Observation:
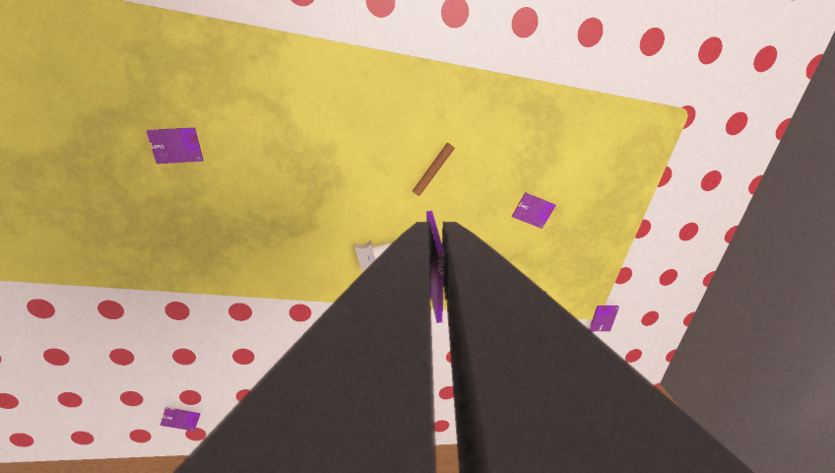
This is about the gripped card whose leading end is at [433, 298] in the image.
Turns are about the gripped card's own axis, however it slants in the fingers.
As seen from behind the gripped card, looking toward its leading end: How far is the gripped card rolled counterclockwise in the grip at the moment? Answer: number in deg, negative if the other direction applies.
+9
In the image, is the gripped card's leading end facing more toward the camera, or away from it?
away
